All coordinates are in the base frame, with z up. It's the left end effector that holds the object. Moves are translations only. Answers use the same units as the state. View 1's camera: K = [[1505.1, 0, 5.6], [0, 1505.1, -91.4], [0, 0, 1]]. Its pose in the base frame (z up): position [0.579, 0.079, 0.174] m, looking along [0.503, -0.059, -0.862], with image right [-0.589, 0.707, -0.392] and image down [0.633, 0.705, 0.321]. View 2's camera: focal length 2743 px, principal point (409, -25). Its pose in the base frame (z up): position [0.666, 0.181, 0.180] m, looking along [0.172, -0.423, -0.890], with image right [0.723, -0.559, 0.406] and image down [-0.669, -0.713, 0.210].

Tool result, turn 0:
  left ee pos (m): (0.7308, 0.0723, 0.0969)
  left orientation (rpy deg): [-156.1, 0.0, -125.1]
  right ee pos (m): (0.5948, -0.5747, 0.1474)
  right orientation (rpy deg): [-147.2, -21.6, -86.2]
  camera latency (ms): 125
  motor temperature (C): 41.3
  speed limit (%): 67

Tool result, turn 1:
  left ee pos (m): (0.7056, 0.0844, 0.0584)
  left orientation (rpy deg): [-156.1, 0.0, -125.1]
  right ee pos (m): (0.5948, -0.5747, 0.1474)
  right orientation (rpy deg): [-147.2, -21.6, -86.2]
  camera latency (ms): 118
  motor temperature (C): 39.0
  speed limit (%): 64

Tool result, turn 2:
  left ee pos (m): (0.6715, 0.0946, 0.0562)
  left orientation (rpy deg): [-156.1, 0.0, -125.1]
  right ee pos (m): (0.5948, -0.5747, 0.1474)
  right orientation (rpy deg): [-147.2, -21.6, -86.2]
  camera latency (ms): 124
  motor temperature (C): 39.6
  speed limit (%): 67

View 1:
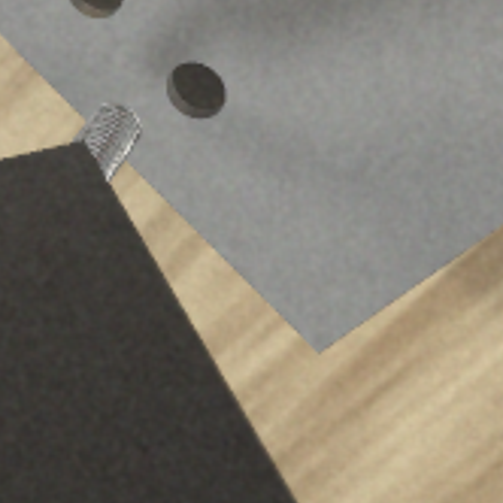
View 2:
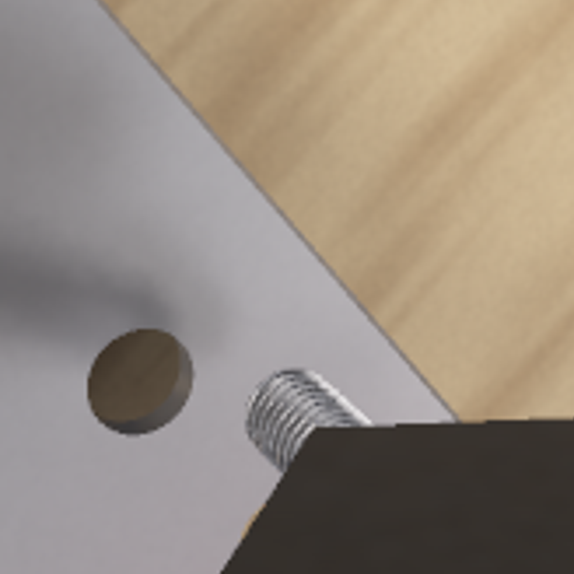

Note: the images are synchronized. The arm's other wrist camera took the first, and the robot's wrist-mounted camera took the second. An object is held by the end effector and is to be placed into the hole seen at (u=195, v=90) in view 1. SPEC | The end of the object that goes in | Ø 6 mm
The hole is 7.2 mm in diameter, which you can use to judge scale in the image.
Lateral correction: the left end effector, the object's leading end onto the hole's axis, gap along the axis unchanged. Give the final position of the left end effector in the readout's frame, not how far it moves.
(0.6662, 0.0986, 0.0562)
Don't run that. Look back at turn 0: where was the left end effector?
(0.7308, 0.0723, 0.0969)
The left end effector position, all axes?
(0.6715, 0.0946, 0.0562)
